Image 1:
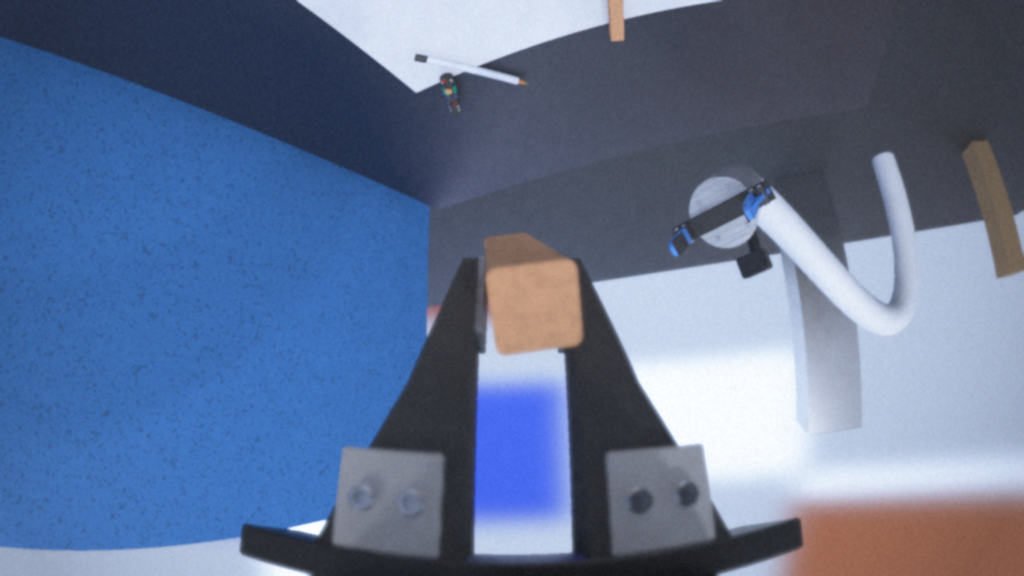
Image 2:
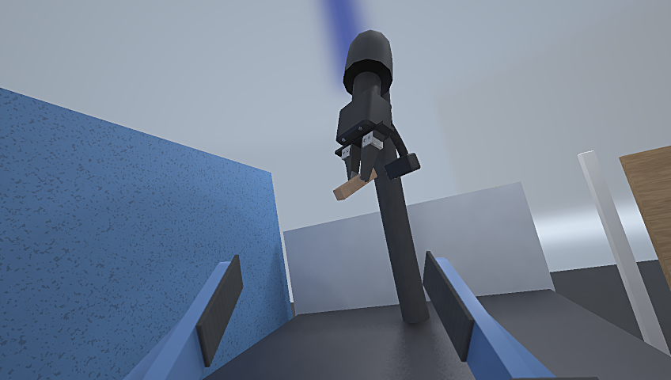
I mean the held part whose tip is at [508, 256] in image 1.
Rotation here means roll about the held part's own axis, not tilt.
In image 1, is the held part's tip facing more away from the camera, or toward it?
away
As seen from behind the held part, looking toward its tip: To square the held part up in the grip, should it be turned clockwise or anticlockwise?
clockwise
